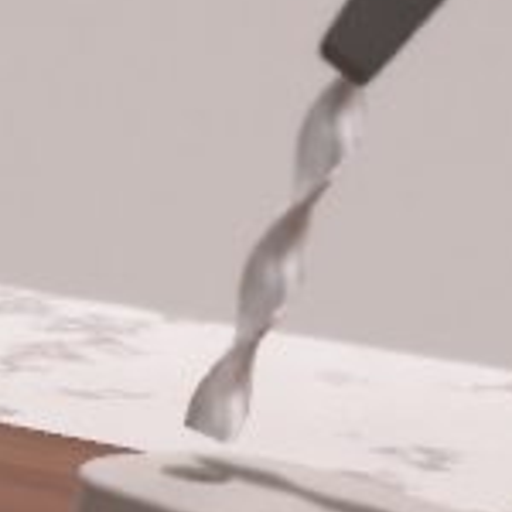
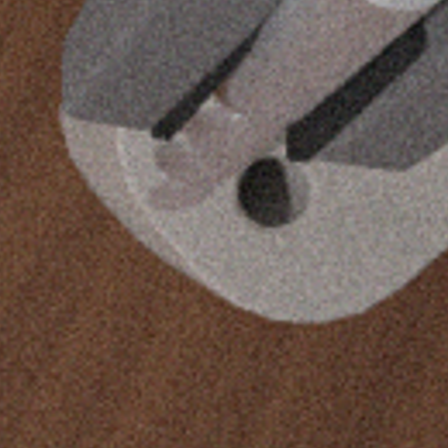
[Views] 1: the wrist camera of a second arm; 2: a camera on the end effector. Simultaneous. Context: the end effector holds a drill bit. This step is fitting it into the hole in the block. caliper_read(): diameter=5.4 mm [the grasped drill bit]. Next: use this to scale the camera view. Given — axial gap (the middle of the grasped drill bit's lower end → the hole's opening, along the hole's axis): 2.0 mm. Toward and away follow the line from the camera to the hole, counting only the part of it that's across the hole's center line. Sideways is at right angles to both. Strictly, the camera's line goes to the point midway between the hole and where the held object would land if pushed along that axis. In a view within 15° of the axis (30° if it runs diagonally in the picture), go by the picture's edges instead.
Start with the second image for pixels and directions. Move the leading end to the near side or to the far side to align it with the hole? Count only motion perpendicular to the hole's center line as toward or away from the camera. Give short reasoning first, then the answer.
The second image: leading end at [173, 179], hole at [275, 192]
The first image: leading end at [207, 435], hole at [197, 474]
Let g be the gap along the axis, d the offset away from the second image's camera, and s the offset downward in the second image
s ≈ 2.3 mm
In the second image it looks -7.2 mm out along the axis: 0.32 g + 0.95 d - 0.02 s = -7.2
In the first image it looks 3.6 mm out along the axis: 0.98 g - 0.18 d + 0.06 s = 3.6
Solving: g = 2.0 mm, d = -8.2 mm
So: far side
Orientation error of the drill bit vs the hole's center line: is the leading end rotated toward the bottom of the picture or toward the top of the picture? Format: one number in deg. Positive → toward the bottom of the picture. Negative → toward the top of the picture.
11
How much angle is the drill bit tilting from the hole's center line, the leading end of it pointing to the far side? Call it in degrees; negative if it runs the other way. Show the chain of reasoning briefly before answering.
Leading end at [173, 179]
50 mm back along its center line: [301, 53]
If it were straight, that would be at [411, 292]
The difference has a component of 188.1 px to the near side
At about 17.98 px/mm, that's 188.1 / 17.98 = 10.5 mm
Its rear end leans asin(10.5 / 50) = 12° that way, so its leading end points to the far side
So: 12
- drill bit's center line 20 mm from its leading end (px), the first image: [290, 231]
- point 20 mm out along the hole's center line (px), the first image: [225, 248]
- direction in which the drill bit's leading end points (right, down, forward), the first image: [-0.37, 0.93, 0.03]
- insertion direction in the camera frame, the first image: [-0.12, 0.98, 0.16]
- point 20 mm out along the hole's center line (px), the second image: [364, 230]
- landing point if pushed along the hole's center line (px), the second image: [167, 176]
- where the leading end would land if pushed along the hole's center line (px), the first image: [205, 457]
